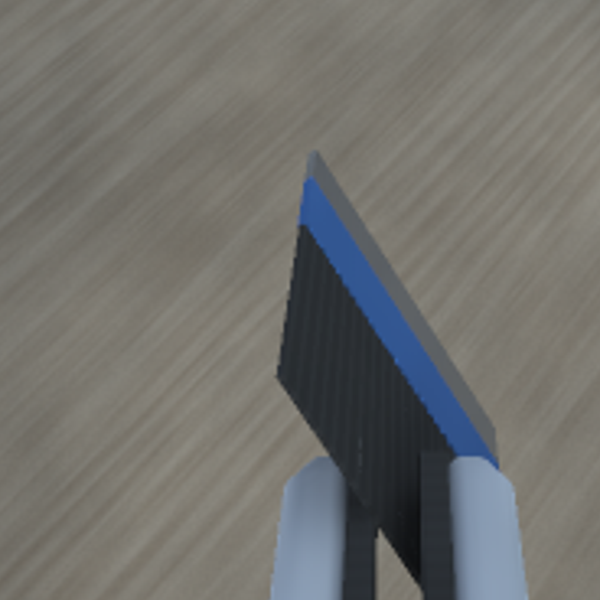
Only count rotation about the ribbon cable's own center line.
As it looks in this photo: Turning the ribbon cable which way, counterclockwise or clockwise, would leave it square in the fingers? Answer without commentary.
clockwise
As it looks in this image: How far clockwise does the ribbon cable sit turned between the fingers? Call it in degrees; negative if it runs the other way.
-29.8
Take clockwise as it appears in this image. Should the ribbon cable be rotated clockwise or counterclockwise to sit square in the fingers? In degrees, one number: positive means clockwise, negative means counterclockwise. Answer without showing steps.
29.8
